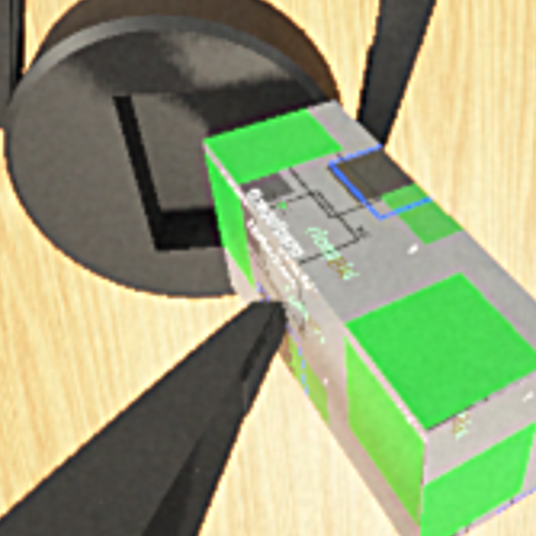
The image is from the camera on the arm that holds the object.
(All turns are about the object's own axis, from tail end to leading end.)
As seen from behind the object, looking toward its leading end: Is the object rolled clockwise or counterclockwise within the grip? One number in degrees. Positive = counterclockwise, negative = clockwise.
-2.4
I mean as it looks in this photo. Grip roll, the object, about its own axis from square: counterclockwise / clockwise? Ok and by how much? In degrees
Clockwise, 2.4°
